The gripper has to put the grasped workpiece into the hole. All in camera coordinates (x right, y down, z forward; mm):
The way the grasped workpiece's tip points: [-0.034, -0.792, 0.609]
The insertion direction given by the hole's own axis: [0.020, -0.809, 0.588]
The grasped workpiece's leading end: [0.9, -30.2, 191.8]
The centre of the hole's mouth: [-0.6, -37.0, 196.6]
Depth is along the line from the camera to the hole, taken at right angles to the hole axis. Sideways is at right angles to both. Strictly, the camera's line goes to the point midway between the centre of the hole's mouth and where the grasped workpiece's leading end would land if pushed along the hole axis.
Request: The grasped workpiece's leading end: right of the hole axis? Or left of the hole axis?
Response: right
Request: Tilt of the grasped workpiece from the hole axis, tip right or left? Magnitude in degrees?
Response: left, 3.0 degrees
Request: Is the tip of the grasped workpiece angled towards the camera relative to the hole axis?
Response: no
